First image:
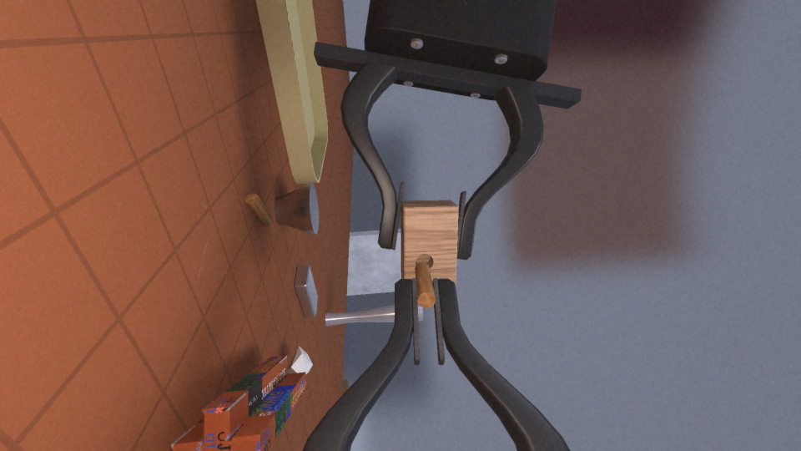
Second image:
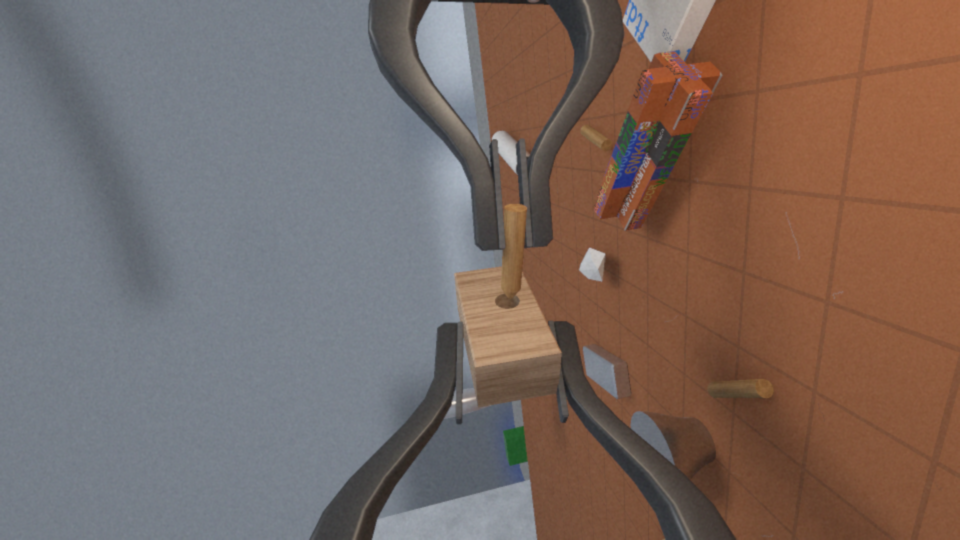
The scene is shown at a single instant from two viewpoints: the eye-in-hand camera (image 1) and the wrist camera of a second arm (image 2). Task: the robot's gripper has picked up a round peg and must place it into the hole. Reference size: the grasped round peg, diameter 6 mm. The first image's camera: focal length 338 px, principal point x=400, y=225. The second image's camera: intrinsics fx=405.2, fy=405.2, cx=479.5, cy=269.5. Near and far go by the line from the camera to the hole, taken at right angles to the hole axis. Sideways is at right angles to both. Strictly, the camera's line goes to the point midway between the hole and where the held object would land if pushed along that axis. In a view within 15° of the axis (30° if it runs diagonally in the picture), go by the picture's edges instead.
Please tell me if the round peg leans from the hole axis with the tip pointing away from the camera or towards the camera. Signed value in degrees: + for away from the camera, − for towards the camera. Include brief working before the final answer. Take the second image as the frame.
Tip at x=510, y=297
20 mm back along its center line: x=513, y=236
If it were straight, that would be at x=509, y=239
The difference has a component of 2.5 px away from the camera
At about 1.79 px/mm, that's 2.5 / 1.79 = 1.4 mm
Its back end leans asin(1.4 / 20) = 4° that way, so its tip points towards the camera
So: -4
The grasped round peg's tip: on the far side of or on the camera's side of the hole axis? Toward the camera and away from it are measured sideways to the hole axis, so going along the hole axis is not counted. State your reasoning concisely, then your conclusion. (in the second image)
The second image: tip at x=510, y=297, hole at x=507, y=300
The first image: tip at x=421, y=265, hole at x=424, y=262
Let g be the gap along the axis, d the offset away from the second image's camera, and s the offset to the right in the second image
s ≈ 0.9 mm
In the second image it looks 1.1 mm out along the axis: 0.79 g + 0.62 d = 1.1
In the first image it looks -1.6 mm across the axis (right is positive): -0.57 d - 0.82 s = -1.6
Solving: g = 0.2 mm, d = 1.5 mm
So: Far side
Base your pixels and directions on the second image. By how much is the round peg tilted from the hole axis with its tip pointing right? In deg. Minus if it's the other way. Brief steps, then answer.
Tip at x=510, y=297
20 mm back along its center line: x=513, y=236
If it were straight, that would be at x=509, y=239
The difference has a component of 4.2 px right
At about 3.65 px/mm, that's 4.2 / 3.65 = 1.2 mm
Its back end leans asin(1.2 / 20) = 3° that way, so its tip points left
So: -3
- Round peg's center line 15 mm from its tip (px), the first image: x=424, y=281
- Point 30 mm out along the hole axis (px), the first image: x=437, y=293
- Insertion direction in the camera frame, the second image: [0.05, 0.83, 0.56]
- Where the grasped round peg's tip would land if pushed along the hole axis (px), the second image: x=510, y=297
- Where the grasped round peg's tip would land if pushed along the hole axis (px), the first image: x=421, y=265
